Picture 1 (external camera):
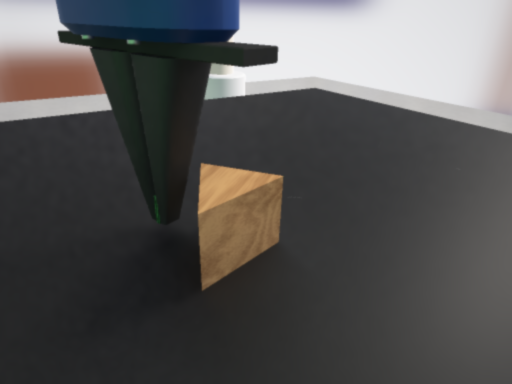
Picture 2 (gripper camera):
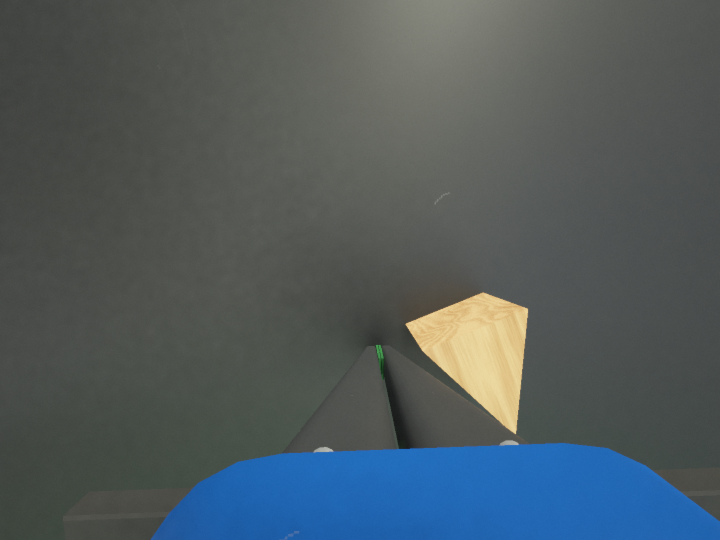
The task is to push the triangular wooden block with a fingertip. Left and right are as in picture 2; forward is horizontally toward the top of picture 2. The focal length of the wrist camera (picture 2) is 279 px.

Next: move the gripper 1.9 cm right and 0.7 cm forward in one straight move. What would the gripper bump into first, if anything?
The triangular wooden block

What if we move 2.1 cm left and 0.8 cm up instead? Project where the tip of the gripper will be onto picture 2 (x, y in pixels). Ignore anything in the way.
[337, 361]

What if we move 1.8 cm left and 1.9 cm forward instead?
[343, 319]
